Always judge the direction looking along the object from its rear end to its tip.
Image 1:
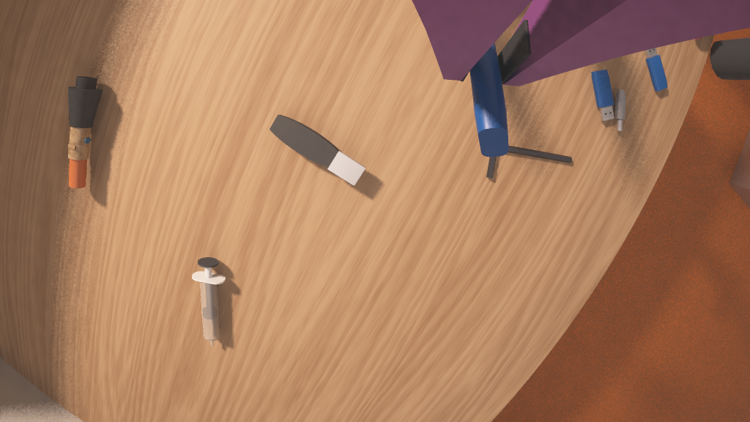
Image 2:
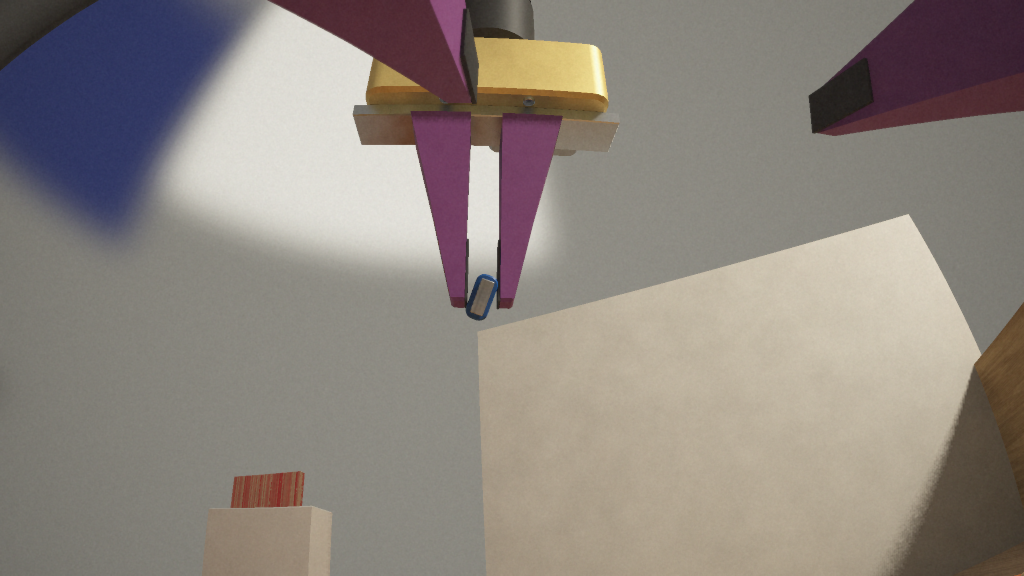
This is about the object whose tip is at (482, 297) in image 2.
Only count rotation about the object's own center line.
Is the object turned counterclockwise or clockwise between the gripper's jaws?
Counterclockwise
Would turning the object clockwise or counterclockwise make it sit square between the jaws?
Clockwise
